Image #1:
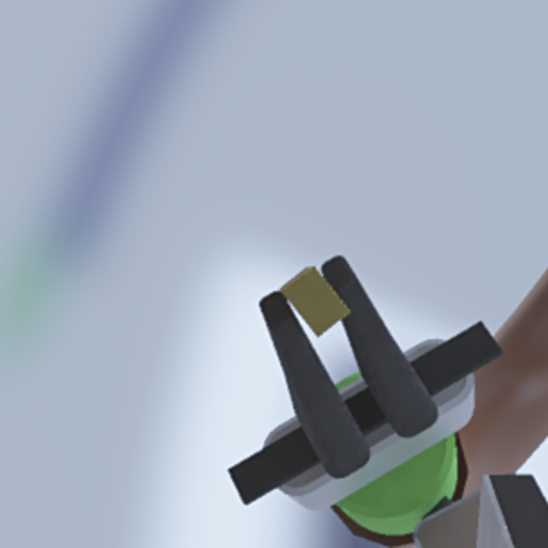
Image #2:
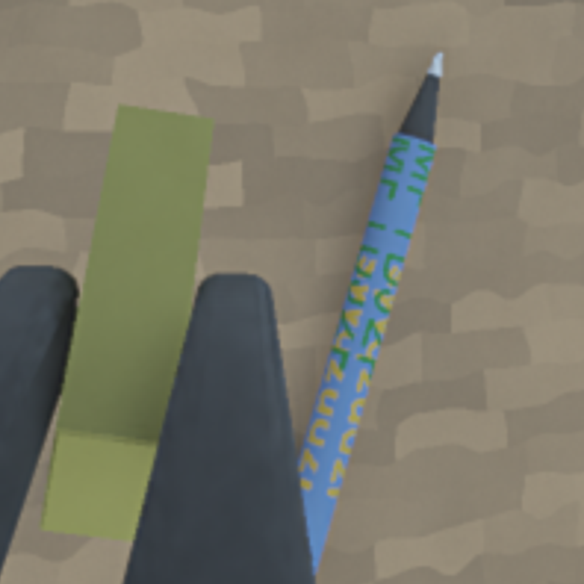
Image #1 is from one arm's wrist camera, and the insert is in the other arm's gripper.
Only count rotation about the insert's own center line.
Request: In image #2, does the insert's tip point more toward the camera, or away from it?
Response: Away

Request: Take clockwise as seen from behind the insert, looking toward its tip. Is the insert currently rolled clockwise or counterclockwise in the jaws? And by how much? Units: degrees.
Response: 8.7 degrees clockwise

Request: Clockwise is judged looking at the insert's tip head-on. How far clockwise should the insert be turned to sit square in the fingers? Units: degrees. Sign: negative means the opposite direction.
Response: 8.7
